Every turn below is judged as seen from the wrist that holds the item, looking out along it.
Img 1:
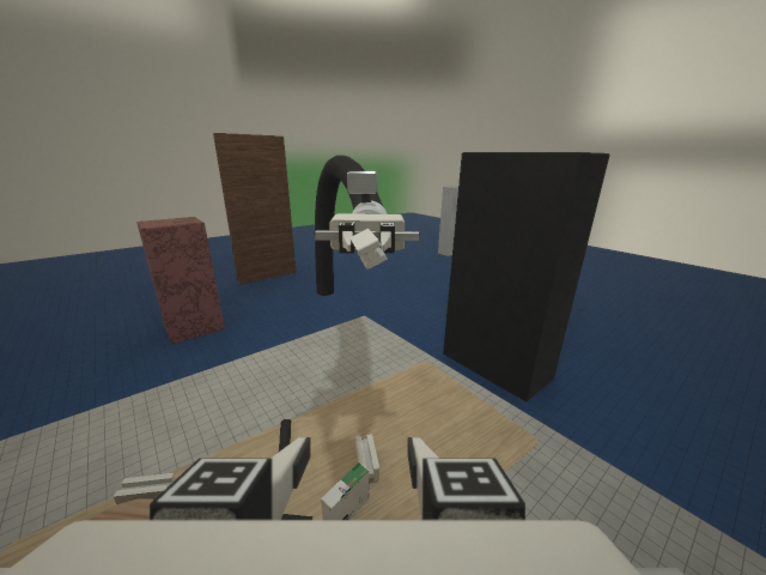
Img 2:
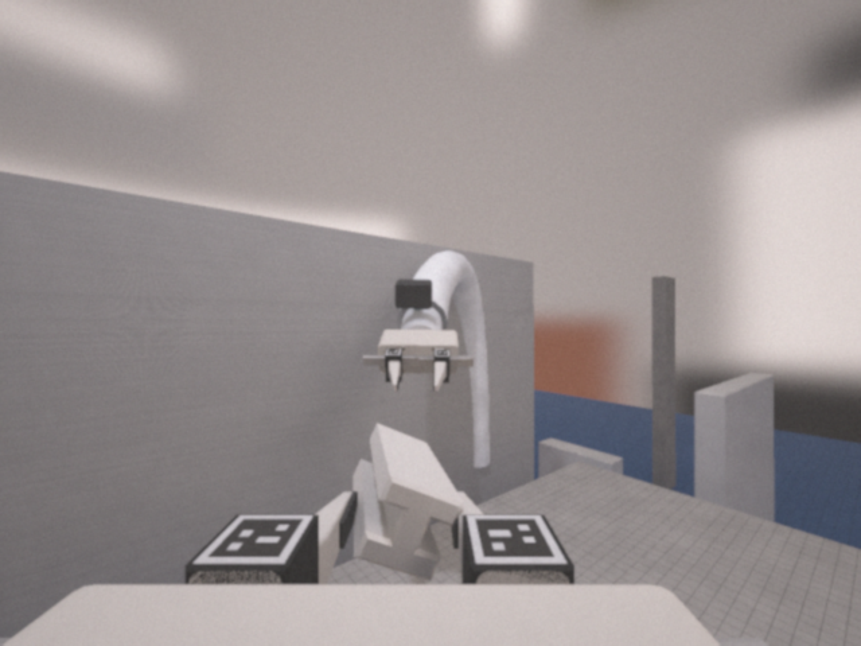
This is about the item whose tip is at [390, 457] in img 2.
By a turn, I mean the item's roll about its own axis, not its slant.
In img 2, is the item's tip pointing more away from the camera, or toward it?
away
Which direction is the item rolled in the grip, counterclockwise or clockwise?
clockwise
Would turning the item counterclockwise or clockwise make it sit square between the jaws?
counterclockwise
